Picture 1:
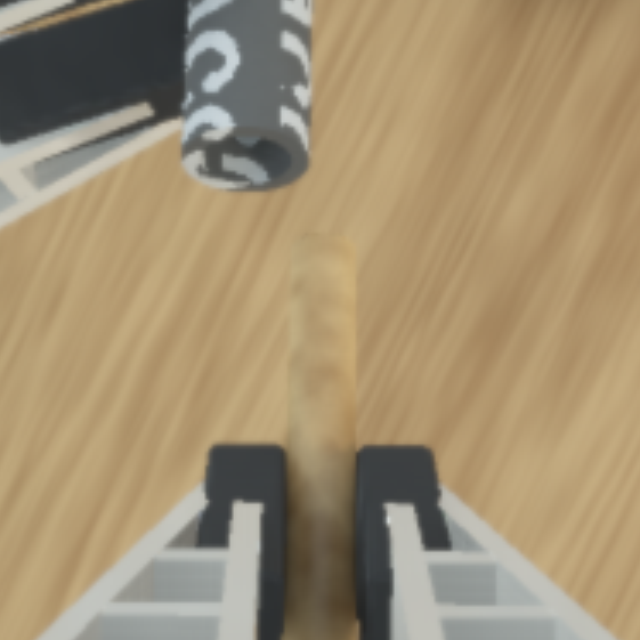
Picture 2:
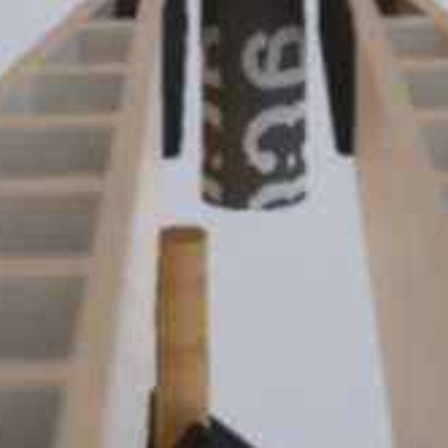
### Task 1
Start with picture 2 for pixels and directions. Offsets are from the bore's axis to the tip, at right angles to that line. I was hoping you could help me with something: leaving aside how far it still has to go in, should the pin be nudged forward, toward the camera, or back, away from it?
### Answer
forward

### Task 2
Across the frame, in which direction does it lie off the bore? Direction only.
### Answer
left

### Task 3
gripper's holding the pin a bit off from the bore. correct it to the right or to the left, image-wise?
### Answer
to the right
